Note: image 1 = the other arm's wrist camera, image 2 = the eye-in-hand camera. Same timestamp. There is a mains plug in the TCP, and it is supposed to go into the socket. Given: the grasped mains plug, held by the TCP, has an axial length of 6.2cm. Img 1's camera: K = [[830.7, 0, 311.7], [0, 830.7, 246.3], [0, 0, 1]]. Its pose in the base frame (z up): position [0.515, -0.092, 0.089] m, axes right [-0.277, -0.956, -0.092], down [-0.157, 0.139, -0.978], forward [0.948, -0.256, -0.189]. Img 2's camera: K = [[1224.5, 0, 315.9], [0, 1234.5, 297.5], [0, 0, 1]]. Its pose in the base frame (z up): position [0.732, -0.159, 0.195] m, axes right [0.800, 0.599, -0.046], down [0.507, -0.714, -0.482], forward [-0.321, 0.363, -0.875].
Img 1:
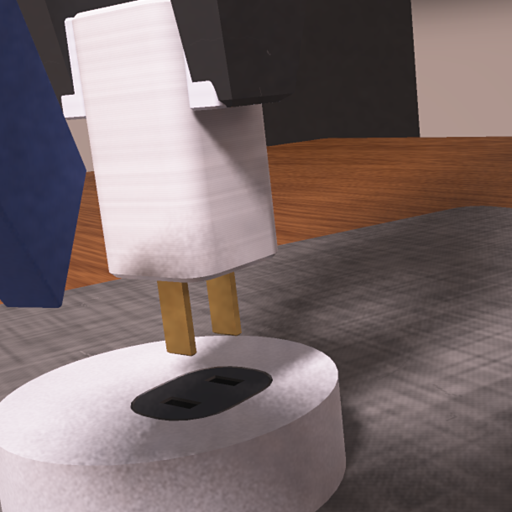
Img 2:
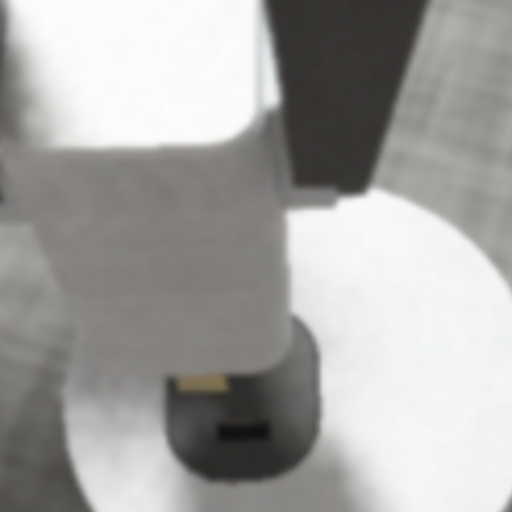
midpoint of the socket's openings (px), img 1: (203, 391)
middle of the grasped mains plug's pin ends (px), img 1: (205, 343)
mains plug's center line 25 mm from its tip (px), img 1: (188, 215)
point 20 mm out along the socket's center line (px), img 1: (191, 293)
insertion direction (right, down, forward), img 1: [0.09, 0.98, 0.19]
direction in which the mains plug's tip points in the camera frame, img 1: [0.10, 0.98, 0.18]
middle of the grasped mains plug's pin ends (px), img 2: (204, 344)
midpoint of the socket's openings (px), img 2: (242, 390)
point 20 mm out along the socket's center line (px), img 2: (227, 326)
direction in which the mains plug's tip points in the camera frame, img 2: [0.03, 0.48, 0.88]
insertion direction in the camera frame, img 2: [0.05, 0.48, 0.87]
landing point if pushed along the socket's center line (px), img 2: (214, 378)
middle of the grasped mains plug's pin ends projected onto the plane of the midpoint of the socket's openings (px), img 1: (211, 397)
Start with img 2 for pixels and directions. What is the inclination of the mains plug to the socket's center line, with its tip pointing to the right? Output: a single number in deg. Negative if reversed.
-0.6
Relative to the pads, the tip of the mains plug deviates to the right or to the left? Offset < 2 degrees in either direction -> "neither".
neither
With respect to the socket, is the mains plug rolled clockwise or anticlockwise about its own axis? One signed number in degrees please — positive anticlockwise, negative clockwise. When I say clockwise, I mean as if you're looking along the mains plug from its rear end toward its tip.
0.0
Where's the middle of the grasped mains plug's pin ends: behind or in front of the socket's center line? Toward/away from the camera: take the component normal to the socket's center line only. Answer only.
behind
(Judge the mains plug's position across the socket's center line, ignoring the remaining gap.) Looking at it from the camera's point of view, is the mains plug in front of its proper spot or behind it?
behind
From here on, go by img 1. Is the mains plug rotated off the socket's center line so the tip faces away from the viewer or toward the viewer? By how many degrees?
0.5 degrees toward
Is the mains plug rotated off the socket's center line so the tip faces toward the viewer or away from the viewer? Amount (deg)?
0.5 degrees toward
